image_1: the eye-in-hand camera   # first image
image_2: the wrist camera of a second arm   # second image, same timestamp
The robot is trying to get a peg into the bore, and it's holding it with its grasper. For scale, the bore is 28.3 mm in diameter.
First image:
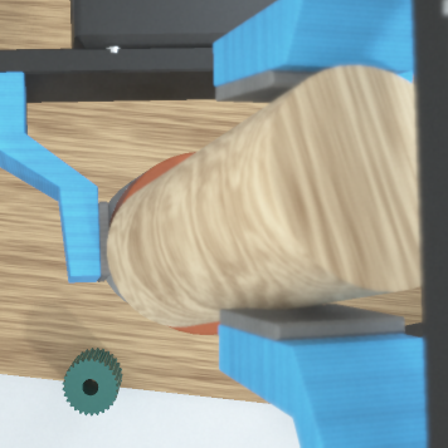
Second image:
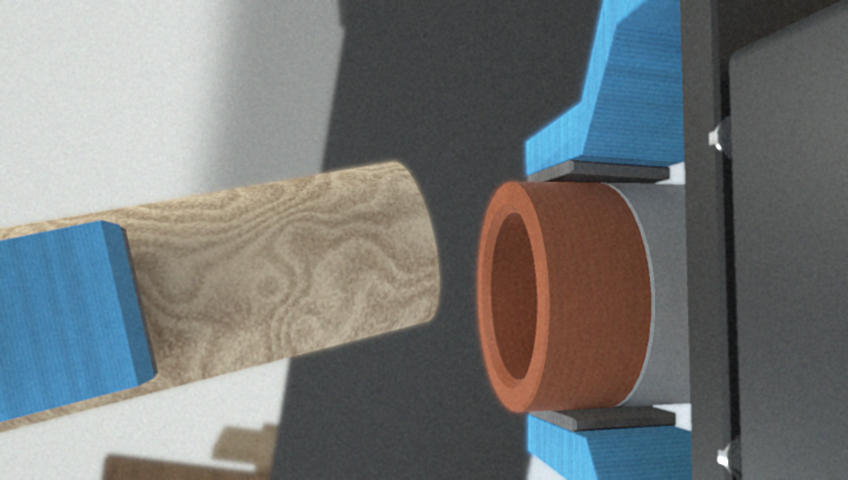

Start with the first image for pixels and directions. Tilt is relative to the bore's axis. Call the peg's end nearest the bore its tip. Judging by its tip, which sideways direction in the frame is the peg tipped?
Left

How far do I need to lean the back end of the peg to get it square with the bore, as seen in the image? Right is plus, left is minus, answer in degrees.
-12°

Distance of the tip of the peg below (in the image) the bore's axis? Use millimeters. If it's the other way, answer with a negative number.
2.2

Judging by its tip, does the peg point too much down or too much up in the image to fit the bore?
down

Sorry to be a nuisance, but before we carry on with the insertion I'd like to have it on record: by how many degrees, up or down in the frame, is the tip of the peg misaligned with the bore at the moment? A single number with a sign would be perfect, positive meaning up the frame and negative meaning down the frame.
-9°
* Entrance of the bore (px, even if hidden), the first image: x=205, y=242
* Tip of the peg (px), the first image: x=176, y=252
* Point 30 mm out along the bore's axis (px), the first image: x=241, y=240
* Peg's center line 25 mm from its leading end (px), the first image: x=234, y=230
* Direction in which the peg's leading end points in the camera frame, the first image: [-0.27, 0.27, 0.93]
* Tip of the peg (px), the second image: x=406, y=242
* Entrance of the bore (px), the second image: x=505, y=295
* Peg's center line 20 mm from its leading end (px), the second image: x=290, y=267
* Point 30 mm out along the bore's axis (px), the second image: x=327, y=298
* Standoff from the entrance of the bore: 16.6 mm
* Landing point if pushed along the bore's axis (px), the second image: x=501, y=242
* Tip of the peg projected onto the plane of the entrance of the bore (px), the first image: x=162, y=252
